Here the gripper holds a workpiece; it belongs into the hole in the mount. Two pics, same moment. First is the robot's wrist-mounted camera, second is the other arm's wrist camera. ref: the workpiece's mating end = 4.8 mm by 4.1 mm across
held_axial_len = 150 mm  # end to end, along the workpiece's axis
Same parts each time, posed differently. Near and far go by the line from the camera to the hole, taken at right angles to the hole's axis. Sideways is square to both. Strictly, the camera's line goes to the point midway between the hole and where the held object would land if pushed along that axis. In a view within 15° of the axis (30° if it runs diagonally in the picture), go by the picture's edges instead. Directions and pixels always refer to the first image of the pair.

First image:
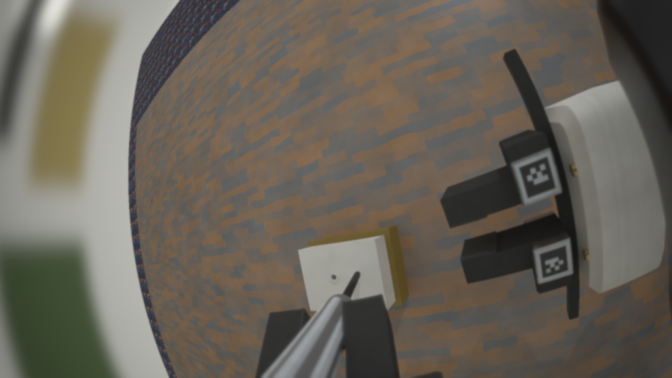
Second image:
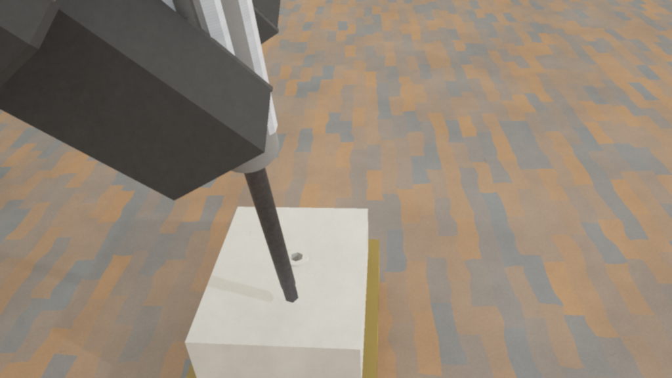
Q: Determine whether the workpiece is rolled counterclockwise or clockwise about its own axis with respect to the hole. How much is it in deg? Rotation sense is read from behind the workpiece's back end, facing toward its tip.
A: 17 degrees counterclockwise

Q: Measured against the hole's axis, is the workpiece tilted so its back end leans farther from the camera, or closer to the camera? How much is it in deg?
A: 19 degrees closer

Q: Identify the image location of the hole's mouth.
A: (333,277)

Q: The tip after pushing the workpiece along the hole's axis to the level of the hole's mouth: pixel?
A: (360,272)

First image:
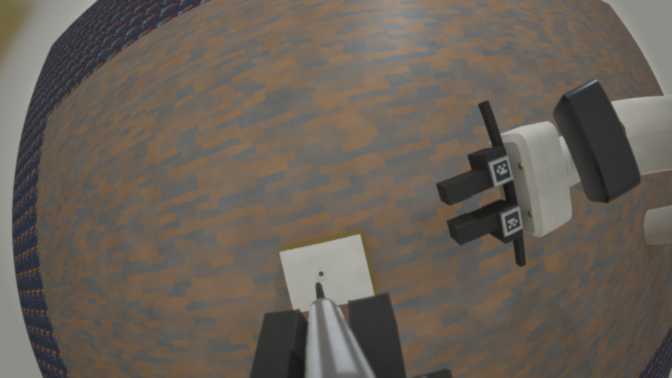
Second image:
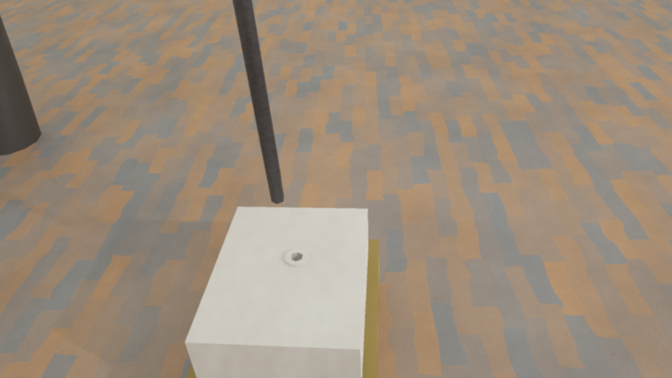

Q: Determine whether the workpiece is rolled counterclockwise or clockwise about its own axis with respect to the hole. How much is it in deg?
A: 2 degrees counterclockwise

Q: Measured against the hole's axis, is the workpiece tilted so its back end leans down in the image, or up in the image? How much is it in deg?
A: 2 degrees up

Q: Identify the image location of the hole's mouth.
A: (321,274)

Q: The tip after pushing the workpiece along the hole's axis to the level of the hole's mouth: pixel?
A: (322,278)

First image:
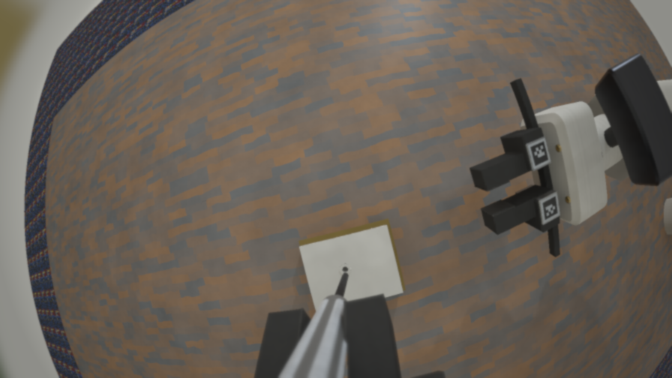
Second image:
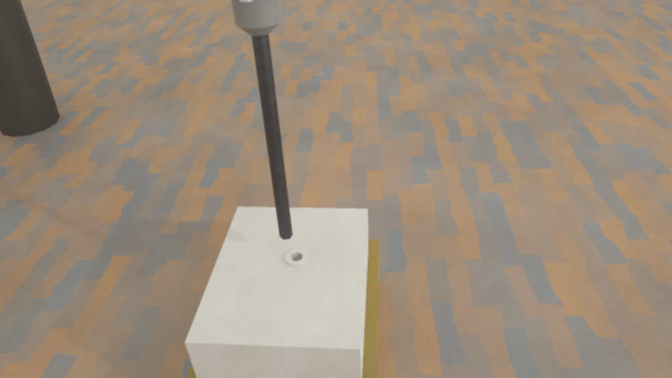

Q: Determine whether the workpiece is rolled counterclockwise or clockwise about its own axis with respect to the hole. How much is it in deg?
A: 18 degrees clockwise

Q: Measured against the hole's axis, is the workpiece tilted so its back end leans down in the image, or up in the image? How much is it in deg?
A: 0 degrees

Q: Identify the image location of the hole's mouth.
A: (345,269)

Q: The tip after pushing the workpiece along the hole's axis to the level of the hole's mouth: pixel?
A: (346,272)

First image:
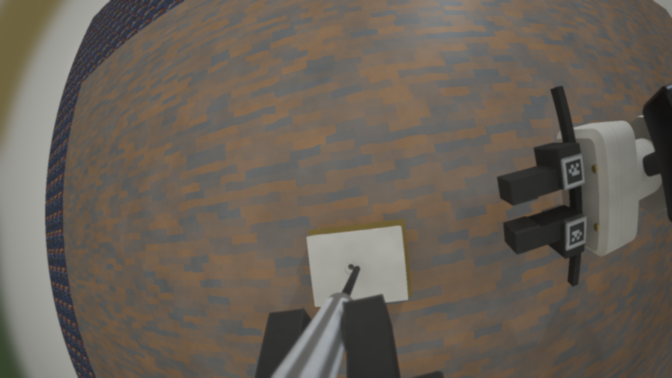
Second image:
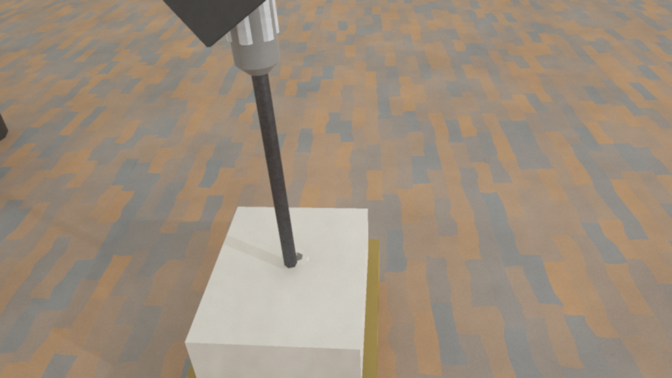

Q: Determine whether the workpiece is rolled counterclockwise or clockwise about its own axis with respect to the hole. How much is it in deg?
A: 13 degrees clockwise

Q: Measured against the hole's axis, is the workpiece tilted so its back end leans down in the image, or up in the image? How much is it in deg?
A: 1 degree down

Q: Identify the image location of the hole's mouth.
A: (351,267)

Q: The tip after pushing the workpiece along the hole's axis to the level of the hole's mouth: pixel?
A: (357,268)

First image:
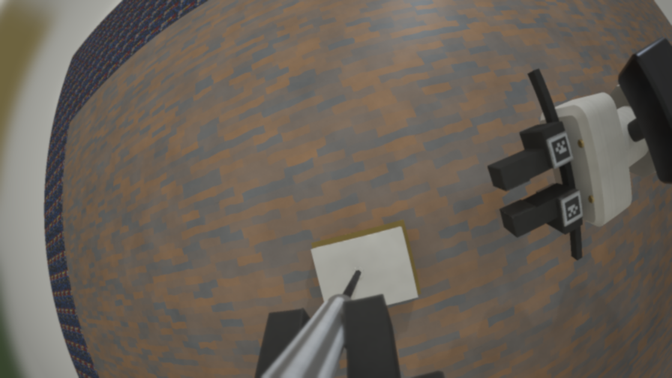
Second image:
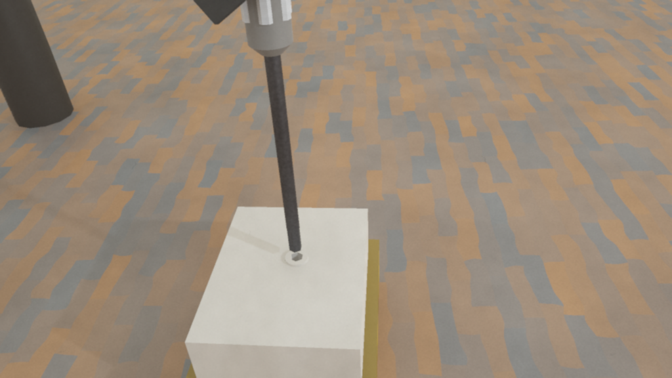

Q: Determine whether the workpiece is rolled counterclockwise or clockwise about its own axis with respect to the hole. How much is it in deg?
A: 0 degrees

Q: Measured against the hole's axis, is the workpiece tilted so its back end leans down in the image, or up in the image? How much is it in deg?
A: 0 degrees

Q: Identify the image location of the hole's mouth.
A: (358,273)

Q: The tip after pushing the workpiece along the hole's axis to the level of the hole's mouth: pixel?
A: (358,273)
